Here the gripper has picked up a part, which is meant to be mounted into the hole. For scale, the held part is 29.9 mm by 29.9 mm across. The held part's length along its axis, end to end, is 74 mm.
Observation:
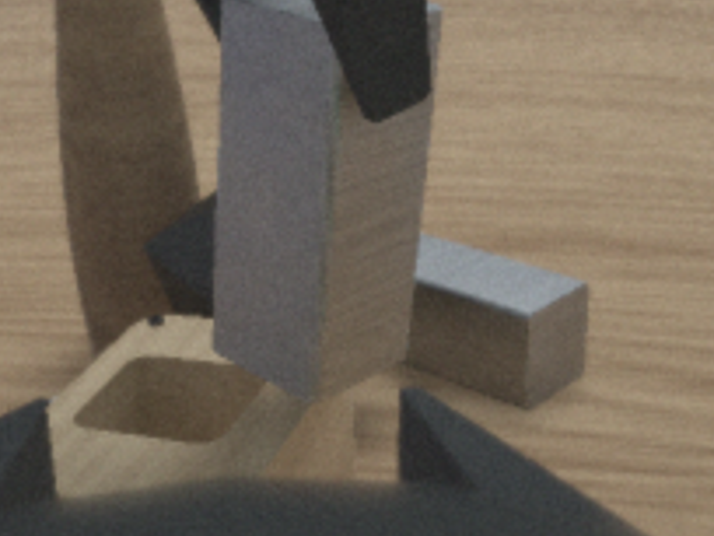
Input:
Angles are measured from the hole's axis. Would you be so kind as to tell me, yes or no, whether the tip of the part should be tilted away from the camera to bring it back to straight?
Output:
No
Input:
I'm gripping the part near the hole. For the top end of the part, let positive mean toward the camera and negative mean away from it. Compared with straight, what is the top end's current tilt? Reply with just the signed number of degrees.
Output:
3
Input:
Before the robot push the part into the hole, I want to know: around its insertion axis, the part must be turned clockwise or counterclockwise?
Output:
Counterclockwise
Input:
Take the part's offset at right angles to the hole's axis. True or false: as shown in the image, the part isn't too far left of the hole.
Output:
True
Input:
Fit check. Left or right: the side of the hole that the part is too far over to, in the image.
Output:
Right
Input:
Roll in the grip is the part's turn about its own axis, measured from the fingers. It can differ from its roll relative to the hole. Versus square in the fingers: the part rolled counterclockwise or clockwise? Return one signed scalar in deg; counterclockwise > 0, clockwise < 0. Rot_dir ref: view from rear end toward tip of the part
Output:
+14
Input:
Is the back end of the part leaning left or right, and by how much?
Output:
Right, 6°
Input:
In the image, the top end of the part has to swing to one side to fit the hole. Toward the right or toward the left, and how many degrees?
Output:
Toward the left, 6°
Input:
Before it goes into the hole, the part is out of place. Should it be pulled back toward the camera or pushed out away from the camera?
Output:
Pushed out
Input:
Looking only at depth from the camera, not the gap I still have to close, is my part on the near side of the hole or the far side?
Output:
It's on the near side.
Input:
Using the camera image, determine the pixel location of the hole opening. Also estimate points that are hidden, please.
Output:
[173, 396]
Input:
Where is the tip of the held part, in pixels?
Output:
[309, 353]
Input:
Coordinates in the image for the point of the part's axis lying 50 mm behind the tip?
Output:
[325, 122]
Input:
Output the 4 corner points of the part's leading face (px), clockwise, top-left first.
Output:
[206, 349], [305, 306], [410, 358], [313, 407]
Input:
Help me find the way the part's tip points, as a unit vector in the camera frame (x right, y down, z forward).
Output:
[-0.02, 0.80, 0.59]
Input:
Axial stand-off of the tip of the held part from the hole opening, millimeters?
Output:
13.7 mm
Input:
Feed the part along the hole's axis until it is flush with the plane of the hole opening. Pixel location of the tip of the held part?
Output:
[312, 411]
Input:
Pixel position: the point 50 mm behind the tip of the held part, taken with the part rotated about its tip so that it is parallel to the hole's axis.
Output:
[294, 118]
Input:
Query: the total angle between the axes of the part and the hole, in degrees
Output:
7°
